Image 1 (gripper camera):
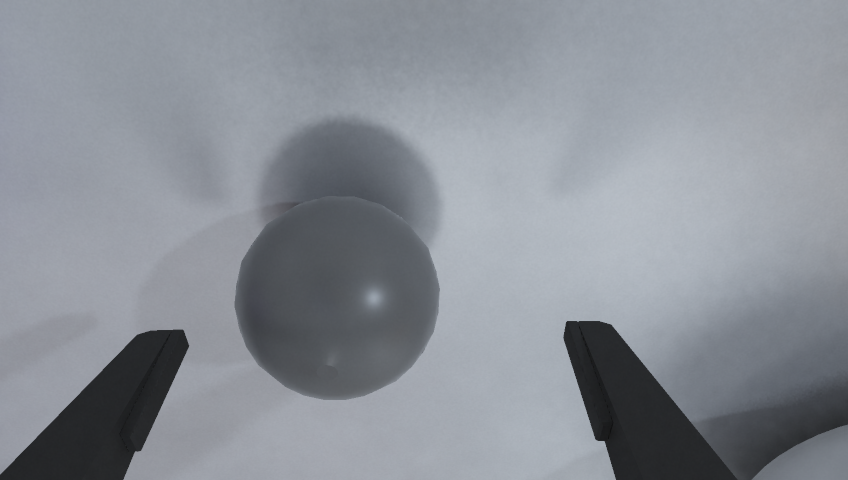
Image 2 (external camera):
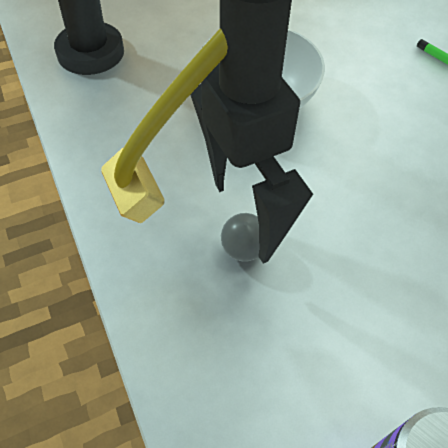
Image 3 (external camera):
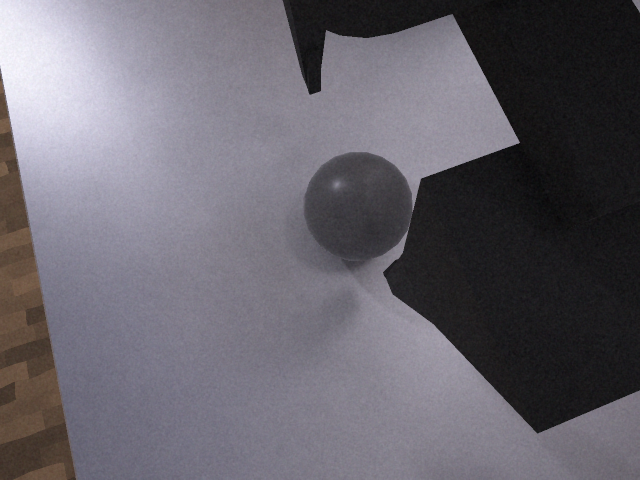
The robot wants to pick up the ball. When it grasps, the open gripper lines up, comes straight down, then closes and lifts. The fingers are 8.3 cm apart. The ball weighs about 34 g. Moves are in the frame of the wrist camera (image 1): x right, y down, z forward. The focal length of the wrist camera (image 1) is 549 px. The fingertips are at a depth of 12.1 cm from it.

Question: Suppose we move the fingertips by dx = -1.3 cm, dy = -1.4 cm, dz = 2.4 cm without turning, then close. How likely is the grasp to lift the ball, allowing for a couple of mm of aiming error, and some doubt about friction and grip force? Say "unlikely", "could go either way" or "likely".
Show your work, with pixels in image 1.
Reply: Open fingertips: [179, 267] and [493, 261]
Their height above the table: 0.9 cm
Way in: clear.
The fingers overlap it by 3.9 cm from their tips.
Width at the pads: 4.7 cm
Once gripped, the pads press on it head-on.
Weight: about 34 g
Center of mass: [340, 296], 0.2 cm horizontally from the middle of where it's gripped
The pads can hold that.
Answer: likely
